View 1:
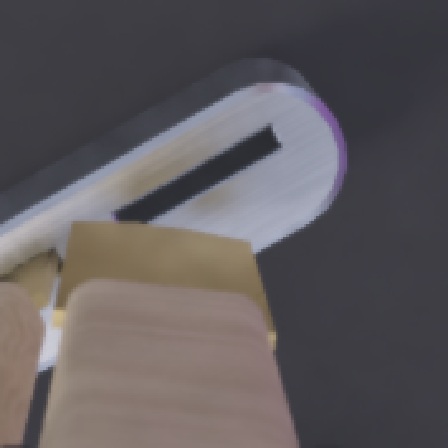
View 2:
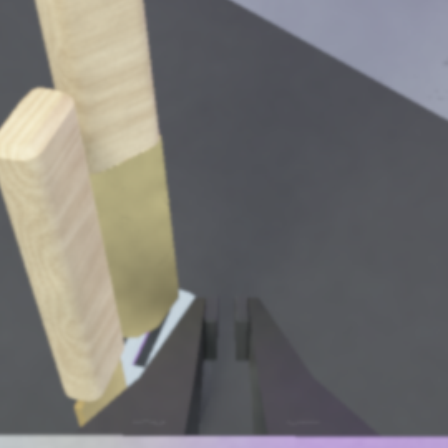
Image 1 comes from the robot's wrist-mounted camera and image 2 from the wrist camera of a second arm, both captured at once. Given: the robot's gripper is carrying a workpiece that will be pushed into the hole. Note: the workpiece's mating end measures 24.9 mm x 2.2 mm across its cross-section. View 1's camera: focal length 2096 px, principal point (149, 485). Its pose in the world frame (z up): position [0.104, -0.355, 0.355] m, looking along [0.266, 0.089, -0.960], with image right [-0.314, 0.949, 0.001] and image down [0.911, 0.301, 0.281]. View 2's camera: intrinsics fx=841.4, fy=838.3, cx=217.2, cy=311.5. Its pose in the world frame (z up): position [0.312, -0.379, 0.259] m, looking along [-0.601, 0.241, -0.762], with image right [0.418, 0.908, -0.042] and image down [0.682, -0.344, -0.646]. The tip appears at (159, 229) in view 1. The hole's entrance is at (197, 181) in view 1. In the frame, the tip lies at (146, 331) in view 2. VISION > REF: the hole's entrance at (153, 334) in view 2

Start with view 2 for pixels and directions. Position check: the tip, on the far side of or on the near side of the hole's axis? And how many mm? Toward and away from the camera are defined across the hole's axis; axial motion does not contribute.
near side, 7.6 mm
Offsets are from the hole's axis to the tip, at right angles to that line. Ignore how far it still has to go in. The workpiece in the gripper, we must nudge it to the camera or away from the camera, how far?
Away from the camera, 7.6 mm.
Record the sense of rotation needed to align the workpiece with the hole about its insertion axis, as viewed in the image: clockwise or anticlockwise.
anticlockwise
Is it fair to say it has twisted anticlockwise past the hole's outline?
No
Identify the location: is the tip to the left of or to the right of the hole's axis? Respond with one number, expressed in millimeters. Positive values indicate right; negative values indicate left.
-1.9
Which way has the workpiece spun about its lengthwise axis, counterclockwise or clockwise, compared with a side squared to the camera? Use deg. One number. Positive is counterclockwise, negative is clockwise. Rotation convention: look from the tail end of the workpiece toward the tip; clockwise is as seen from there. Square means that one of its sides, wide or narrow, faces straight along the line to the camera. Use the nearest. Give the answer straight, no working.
26
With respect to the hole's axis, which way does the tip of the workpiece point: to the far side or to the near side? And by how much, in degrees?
0°
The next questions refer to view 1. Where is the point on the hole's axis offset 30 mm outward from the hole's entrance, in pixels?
(203, 212)
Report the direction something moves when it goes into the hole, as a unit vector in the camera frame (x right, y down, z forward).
[0.00, -0.28, 0.96]
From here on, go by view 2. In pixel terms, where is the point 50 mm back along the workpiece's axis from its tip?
(126, 213)
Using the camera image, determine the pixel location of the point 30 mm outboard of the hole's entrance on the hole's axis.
(143, 271)
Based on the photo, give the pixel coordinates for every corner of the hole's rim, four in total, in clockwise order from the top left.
(161, 303), (171, 305), (144, 366), (133, 364)
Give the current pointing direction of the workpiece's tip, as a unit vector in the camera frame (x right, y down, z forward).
[0.04, 0.65, 0.76]
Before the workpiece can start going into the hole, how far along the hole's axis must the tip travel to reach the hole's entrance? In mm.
11.2 mm
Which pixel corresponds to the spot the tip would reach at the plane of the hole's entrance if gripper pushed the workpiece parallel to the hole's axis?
(150, 353)
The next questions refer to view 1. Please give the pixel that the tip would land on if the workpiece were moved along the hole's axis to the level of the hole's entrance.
(159, 217)
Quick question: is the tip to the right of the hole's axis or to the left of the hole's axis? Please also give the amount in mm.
left, 5.7 mm
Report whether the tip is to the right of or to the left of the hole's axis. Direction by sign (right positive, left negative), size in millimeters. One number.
-5.7
